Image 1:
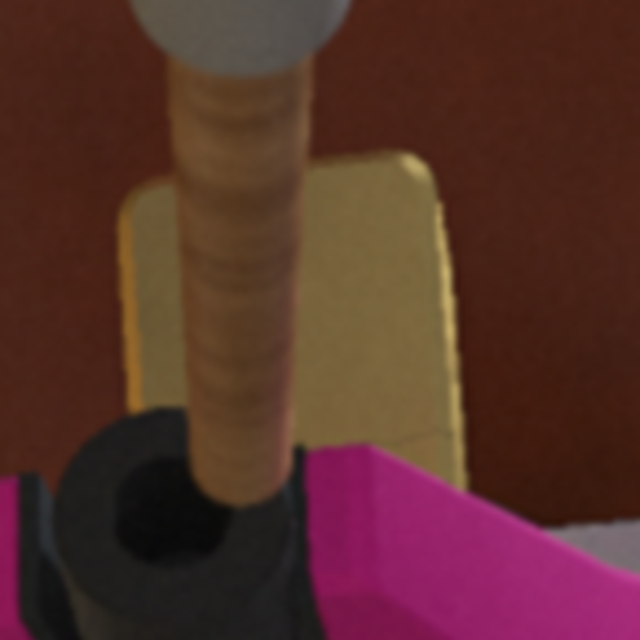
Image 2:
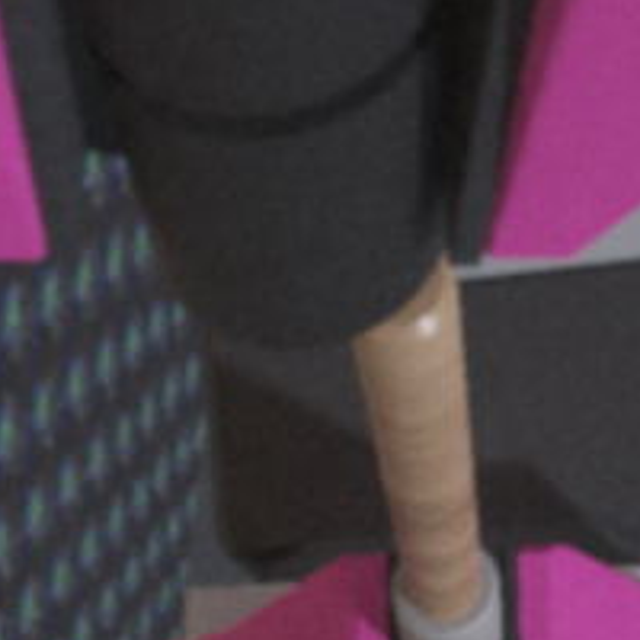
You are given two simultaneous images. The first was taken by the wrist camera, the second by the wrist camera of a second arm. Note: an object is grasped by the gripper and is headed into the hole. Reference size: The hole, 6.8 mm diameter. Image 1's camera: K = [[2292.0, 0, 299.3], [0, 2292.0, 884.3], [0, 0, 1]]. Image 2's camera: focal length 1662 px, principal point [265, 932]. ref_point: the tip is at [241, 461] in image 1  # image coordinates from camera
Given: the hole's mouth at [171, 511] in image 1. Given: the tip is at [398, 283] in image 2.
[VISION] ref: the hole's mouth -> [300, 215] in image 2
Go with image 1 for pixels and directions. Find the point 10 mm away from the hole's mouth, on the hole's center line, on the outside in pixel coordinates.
[157, 427]
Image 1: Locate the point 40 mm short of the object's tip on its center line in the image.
[239, 41]
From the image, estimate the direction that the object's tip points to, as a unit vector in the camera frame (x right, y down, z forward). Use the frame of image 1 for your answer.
[-0.02, 0.20, 0.98]
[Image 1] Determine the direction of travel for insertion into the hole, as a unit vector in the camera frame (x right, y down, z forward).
[0.02, 0.27, 0.96]
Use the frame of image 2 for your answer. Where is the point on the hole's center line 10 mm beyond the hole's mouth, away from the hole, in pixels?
[320, 340]
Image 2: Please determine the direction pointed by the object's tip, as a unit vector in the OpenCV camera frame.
[-0.15, -0.12, -0.98]
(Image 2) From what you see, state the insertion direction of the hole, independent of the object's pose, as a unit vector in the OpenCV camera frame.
[-0.12, -0.19, -0.97]
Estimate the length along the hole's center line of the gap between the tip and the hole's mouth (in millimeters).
5 mm
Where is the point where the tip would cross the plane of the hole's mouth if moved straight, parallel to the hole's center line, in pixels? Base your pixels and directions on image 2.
[394, 215]
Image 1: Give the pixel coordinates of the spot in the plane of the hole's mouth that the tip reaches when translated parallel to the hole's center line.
[245, 503]
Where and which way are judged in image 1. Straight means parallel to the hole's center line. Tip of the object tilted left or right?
Left
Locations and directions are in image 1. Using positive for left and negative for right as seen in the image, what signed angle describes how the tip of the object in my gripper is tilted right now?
2°
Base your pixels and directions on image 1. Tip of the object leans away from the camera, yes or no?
Yes
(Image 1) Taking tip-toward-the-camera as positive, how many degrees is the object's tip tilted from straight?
-5 degrees
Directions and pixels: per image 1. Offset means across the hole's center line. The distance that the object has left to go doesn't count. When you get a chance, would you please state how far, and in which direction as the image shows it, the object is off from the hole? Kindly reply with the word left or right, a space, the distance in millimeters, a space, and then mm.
right 4 mm
